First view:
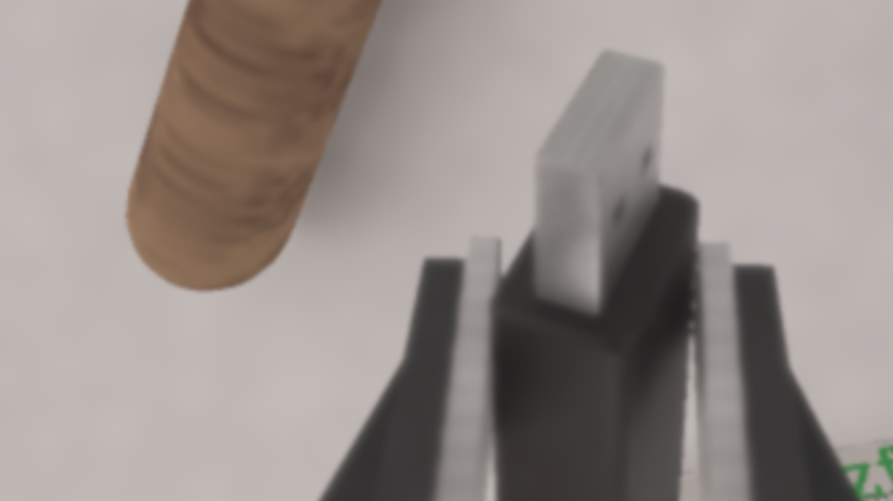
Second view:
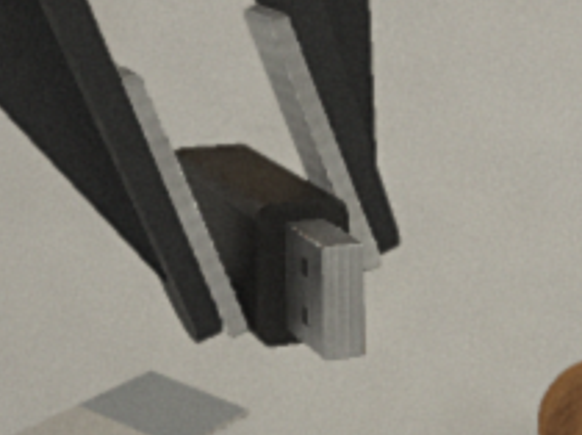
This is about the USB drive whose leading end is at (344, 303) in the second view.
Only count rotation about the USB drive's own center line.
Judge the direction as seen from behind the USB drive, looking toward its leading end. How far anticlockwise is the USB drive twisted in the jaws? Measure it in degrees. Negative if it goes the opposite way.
20
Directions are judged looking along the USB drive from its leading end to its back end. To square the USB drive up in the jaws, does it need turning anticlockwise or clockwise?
Anticlockwise
